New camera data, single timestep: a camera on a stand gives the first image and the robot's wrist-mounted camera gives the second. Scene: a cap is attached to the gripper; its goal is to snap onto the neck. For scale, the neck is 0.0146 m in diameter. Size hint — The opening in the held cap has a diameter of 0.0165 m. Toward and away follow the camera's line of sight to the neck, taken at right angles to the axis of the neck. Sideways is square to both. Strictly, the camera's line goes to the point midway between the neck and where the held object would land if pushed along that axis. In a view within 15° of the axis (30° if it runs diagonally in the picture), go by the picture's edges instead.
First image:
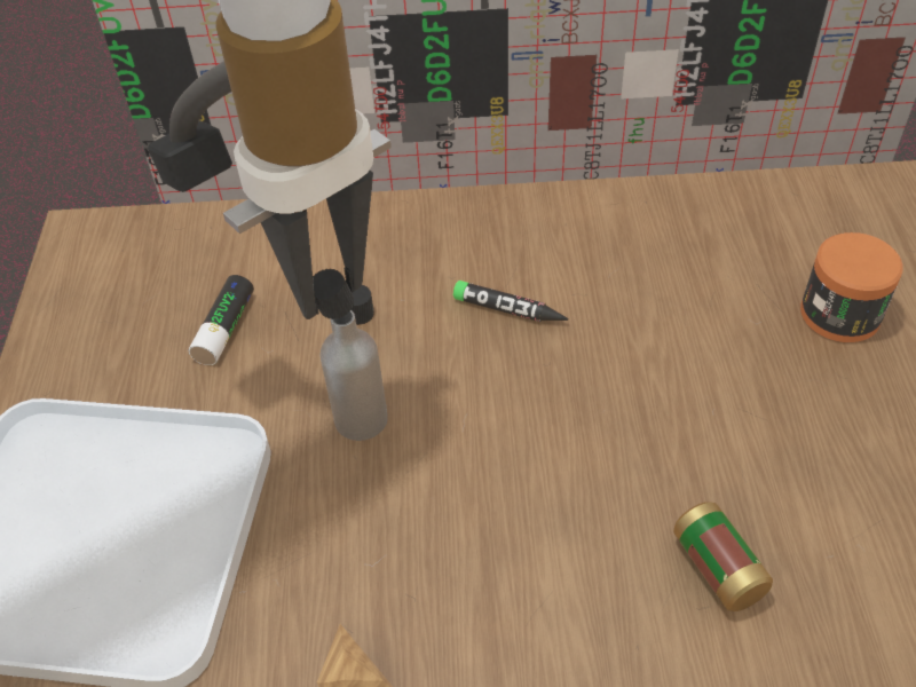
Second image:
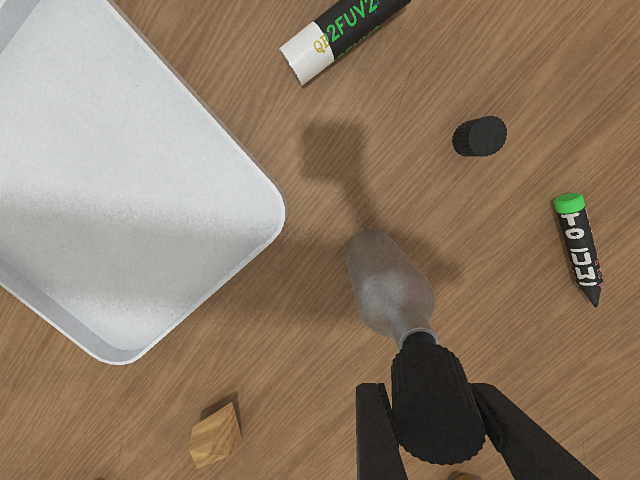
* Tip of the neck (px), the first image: (342, 317)
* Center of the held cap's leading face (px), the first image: (336, 303)
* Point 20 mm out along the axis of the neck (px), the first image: (337, 293)
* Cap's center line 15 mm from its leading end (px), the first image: (328, 289)
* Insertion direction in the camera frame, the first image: [0.03, 0.65, 0.76]
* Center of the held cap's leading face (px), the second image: (426, 372)
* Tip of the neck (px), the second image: (419, 346)
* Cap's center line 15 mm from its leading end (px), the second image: (434, 412)
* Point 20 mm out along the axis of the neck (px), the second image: (442, 390)
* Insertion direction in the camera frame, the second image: [0.00, -0.27, 0.96]
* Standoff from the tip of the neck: 12.8 mm
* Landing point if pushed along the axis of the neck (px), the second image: (413, 346)
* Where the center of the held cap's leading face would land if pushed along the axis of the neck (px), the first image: (339, 318)
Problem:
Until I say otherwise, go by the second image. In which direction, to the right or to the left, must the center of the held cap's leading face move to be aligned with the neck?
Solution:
Right
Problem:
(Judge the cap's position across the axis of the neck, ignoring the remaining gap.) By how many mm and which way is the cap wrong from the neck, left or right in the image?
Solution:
1.8 mm left
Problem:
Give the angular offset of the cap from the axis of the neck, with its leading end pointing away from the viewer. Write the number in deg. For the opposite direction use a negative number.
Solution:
6
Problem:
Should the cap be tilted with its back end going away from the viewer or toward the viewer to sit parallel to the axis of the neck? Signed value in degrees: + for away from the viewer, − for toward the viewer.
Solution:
6
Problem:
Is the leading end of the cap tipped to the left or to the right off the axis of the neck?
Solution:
Right
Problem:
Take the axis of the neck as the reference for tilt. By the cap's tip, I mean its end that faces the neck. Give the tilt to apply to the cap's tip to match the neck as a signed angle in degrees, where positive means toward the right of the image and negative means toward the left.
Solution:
-11°
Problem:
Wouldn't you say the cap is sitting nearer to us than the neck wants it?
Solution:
Yes
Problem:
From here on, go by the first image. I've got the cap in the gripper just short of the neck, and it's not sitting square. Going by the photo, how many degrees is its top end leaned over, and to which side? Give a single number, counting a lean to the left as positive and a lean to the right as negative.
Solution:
11°
